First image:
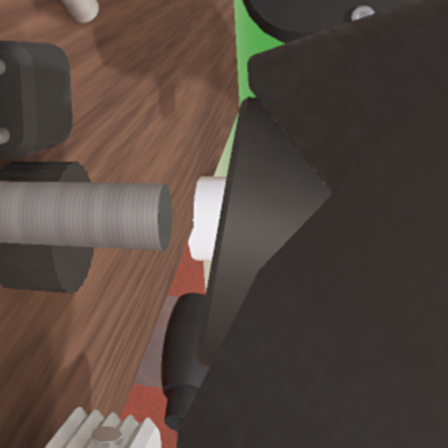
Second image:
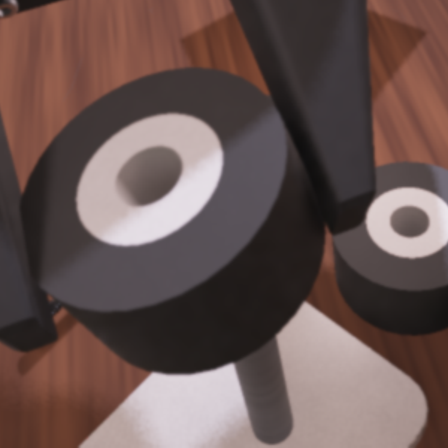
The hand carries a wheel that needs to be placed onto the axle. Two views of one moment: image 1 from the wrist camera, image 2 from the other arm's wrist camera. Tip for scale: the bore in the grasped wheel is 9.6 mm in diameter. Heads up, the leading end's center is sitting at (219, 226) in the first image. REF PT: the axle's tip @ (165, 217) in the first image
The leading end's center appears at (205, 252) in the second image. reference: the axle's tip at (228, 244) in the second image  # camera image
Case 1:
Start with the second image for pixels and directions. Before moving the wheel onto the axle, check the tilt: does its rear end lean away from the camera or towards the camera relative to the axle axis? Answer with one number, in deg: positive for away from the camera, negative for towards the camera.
-1
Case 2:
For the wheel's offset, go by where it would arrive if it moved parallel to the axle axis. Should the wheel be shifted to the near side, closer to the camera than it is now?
No
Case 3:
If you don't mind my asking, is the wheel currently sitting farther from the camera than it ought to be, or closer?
closer
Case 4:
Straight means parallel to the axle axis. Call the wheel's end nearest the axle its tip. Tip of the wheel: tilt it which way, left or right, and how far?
12° to the left
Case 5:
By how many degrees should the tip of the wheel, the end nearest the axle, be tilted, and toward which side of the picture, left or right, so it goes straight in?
12° to the left
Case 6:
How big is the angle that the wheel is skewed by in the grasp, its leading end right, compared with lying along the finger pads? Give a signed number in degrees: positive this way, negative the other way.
12
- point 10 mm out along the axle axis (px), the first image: (240, 219)
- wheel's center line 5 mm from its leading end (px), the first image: (255, 234)
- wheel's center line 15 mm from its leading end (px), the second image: (165, 198)
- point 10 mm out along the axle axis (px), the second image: (219, 205)
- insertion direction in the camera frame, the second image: [0.09, 0.72, 0.68]
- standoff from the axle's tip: 6.5 mm
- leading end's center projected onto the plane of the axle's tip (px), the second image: (211, 276)
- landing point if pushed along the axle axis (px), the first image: (174, 224)
